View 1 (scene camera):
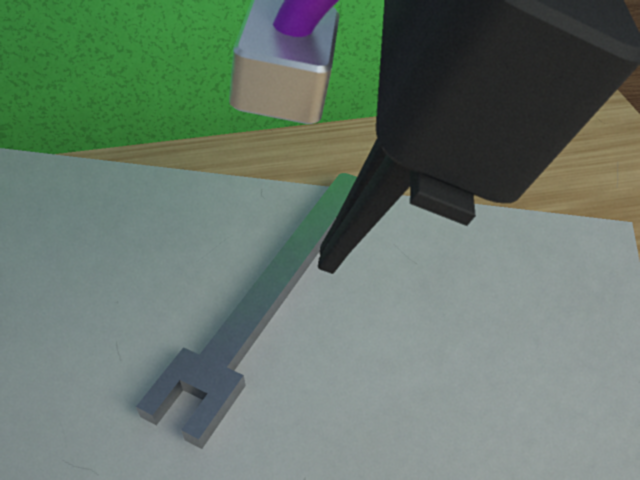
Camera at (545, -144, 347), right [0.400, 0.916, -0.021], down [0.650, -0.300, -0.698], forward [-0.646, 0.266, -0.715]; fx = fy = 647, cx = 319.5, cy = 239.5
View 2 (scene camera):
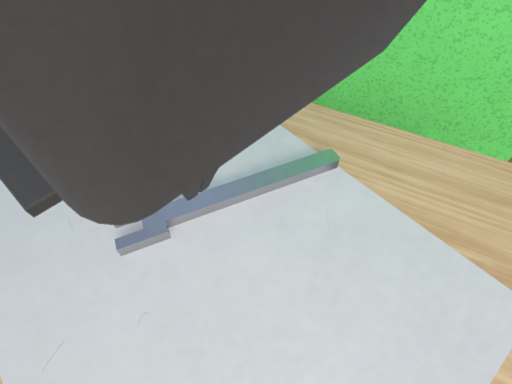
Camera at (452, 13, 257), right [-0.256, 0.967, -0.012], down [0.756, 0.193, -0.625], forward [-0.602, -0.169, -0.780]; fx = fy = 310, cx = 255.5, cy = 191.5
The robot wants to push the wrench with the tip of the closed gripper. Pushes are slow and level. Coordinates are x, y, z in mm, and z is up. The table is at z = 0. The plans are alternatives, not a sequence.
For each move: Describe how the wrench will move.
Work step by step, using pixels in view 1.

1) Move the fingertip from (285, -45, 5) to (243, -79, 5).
Center of mass: (267, 295)
Path: (310, 298) to (243, 271)
Looking along the push, its line passes 11 mm right of the center of mass.
Pushing on the right turns it counterclockwise.
Answer: It slides, and turns counterclockwise by about 20° (seen from above).

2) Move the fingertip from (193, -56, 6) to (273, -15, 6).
Center of mass: (267, 295)
Path: (251, 217) to (343, 272)
Looking along the push, its line passes 49 mm left of the center of mass.
Pushing on the left turns it clockwise.
Answer: It slides, and turns clockwise by about 25° (seen from above).

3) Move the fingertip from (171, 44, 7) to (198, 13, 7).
Center of mass: (267, 295)
Path: (355, 164) to (334, 194)
The line of the push goes through the center of mass.
That leaves almost no lever to turn it.
Answer: It slides along with almost no turn.
